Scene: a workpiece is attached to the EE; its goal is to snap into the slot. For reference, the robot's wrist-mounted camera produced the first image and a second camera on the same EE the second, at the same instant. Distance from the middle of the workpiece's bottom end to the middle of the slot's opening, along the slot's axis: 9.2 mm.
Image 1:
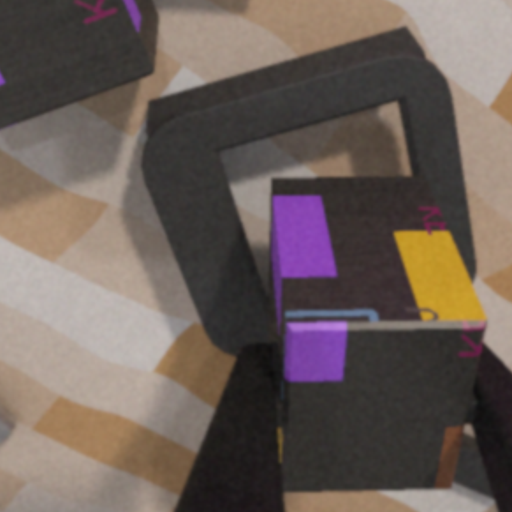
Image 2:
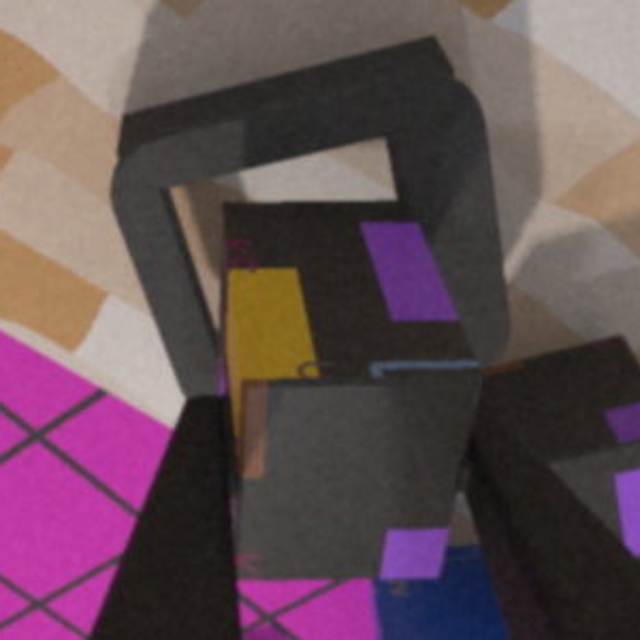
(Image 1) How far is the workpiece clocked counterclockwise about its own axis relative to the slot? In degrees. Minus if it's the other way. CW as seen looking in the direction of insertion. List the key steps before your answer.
Across its leading end, its midline runs from (272, 255) to (408, 253)
Matched to the slot, that would run from (274, 270) to (408, 238)
So it's rolled about 16° clockwise
Answer: -16

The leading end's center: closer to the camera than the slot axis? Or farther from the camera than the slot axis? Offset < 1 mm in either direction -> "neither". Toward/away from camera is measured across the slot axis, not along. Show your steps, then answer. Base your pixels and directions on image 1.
Image 1: leading end at (340, 254), slot at (331, 221)
Image 2: leading end at (306, 293), slot at (303, 274)
Let g be the gap along the axis, d the offset away from image 1's camera, and s the offset to the right in image 1
s ≈ -0.2 mm
In image 1 it looks 7.0 mm out along the axis: 0.55 g + 0.83 d = 7.0
In image 2 it looks 3.4 mm out along the axis: 0.57 g - 0.82 d + 0.09 s = 3.4
Solving: g = 9.3 mm, d = 2.3 mm
Answer: farther

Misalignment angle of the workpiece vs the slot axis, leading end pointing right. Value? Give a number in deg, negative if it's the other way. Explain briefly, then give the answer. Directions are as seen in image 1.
Leading end at (340, 254)
30 mm back along its center line: (363, 354)
If it were straight, that would be at (369, 353)
The difference has a component of 6.5 px left
At about 5.86 px/mm, that's 6.5 / 5.86 = 1.1 mm
Its back end leans asin(1.1 / 30) = 2° that way, so its leading end points right
Answer: +2
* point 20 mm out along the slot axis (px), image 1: (348, 277)
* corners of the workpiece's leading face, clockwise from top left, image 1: (274, 179), (419, 177), (399, 321), (270, 323)
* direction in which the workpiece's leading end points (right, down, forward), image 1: [-0.03, -0.54, 0.84]
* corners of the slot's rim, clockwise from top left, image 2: (168, 192), (386, 140), (425, 347), (233, 386)
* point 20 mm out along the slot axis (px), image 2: (314, 344)
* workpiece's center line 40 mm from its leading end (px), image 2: (344, 466)
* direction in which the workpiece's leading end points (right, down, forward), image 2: [-0.03, -0.54, 0.84]
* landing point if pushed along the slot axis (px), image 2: (301, 263)
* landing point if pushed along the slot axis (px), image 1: (333, 230)

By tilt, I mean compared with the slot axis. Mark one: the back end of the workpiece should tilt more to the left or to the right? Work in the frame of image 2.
left

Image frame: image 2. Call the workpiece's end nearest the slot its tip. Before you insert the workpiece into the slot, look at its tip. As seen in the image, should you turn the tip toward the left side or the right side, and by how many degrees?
The right side, 2 degrees
